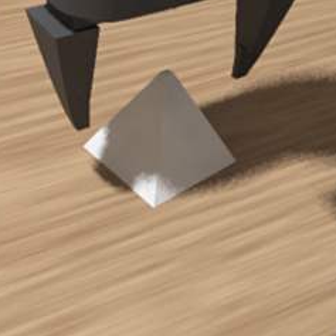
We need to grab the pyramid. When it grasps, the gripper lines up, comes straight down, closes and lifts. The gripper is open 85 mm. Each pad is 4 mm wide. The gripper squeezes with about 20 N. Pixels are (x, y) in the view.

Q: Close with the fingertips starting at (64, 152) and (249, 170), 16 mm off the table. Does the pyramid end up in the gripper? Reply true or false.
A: false
